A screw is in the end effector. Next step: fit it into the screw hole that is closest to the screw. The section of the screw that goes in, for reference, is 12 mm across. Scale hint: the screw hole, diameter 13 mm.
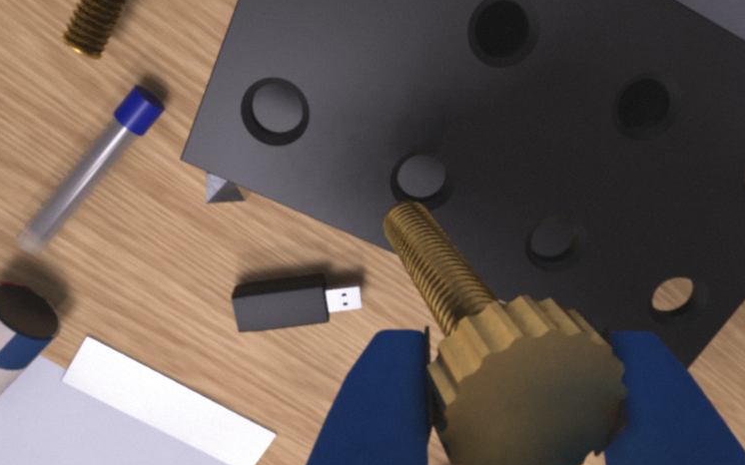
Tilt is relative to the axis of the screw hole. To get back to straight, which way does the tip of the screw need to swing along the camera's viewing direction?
Away from the camera
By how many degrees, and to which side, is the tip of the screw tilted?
11.8° to the left
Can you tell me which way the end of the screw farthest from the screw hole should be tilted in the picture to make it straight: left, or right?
Left
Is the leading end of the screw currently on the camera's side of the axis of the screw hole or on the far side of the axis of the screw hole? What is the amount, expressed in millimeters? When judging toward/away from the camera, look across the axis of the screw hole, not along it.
far side, 4.5 mm
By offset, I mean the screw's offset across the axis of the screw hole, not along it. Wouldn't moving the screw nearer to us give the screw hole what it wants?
Yes
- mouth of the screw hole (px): (422, 181)
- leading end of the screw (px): (406, 222)
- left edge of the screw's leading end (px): (383, 228)
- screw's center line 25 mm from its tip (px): (435, 266)
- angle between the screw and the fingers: 33.9°
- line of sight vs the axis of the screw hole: 19.1°
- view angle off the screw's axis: 26.5°
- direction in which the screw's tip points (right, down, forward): [-0.22, -0.44, 0.87]
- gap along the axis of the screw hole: 14.6 mm
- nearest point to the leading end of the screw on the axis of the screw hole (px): (426, 201)
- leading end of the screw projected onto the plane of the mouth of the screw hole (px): (403, 201)
